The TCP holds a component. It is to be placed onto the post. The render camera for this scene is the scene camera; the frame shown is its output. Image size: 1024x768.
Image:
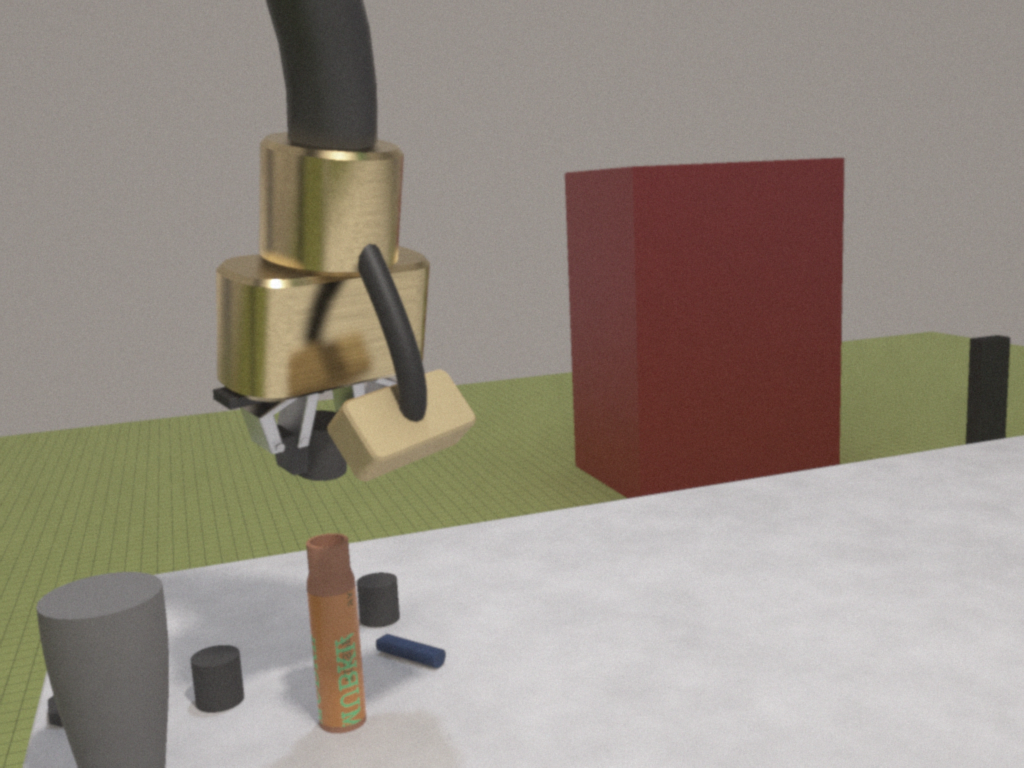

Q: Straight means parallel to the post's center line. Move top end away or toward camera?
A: away
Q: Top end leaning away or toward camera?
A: toward
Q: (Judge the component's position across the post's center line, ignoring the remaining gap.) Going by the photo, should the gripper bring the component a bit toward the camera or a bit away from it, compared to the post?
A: A bit toward the camera, 5 mm.
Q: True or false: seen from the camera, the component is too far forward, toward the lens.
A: False
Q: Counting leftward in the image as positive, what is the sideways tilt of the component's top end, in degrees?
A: -6°
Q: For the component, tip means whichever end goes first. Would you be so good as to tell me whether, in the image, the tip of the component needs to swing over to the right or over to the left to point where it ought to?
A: It needs to swing 6° over to the right.
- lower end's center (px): (320, 469)
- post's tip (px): (327, 540)
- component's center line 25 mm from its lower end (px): (321, 428)
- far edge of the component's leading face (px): (320, 458)
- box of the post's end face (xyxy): [306, 533, 347, 547]
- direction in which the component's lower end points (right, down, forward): [-0.10, 0.93, 0.35]
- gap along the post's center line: 40 mm
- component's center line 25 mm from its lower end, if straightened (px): (316, 425)
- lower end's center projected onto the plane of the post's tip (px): (326, 537)
